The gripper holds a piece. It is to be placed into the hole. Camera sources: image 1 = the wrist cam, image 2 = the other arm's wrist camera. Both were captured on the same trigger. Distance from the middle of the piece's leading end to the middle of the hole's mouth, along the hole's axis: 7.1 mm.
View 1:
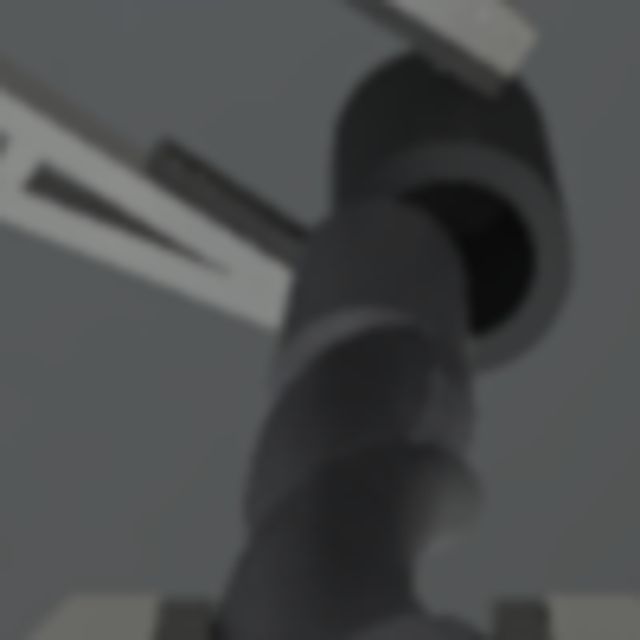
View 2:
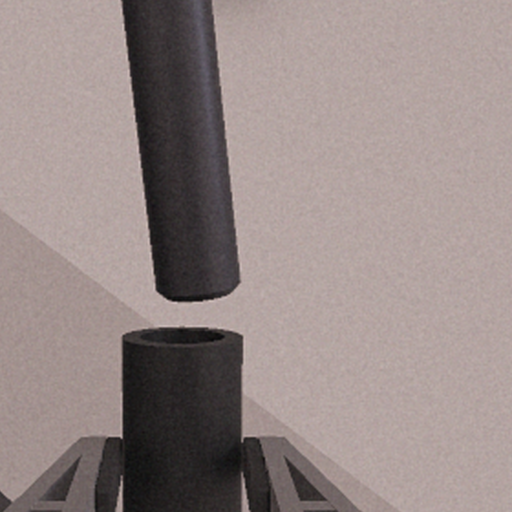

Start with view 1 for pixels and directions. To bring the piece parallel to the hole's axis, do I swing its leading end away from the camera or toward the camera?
toward

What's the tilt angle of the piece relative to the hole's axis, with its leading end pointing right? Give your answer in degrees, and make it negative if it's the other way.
1

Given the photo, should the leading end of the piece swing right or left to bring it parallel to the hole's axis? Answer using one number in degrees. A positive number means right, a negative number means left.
-1

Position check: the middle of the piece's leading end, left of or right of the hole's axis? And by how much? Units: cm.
0.56 cm left

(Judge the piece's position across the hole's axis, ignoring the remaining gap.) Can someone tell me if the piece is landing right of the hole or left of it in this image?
It's landing left of it.
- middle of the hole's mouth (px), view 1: (451, 261)
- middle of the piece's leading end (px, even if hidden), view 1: (377, 281)
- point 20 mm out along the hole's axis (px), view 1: (461, 348)
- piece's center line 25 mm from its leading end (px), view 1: (373, 345)
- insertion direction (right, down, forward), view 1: [0.01, -0.20, 0.98]
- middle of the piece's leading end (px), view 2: (199, 293)
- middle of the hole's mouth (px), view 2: (182, 336)
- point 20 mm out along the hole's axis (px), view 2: (182, 204)
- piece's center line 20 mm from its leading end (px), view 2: (184, 156)
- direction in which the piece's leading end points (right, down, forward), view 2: [0.11, 0.98, 0.17]
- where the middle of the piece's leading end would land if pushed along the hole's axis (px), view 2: (199, 342)
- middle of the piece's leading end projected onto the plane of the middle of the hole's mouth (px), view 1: (376, 252)

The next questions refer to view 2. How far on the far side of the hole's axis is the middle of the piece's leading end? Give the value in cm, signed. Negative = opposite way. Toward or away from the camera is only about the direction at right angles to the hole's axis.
-0.51

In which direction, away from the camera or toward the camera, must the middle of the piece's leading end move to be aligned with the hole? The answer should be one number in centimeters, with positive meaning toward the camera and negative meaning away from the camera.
-0.51

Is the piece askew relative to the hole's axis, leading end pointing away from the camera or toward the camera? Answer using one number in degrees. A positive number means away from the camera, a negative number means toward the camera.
6

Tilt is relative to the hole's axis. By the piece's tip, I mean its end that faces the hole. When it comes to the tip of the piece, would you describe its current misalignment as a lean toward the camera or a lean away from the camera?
Away
